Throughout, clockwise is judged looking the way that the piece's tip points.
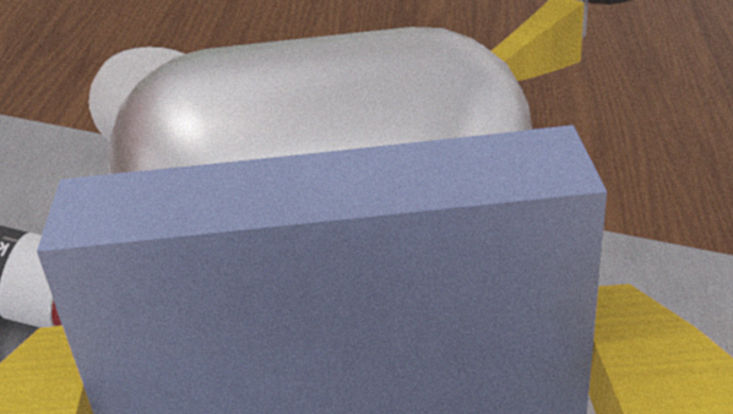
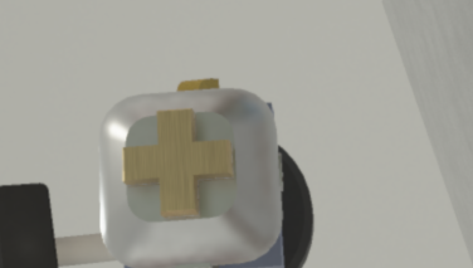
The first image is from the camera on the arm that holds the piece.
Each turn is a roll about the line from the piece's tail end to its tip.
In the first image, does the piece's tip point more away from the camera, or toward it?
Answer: Away
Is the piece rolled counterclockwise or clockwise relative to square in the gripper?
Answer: Counterclockwise
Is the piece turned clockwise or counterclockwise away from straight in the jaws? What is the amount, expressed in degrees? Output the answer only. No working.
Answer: Counterclockwise, 2°
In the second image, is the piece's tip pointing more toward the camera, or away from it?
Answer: Toward
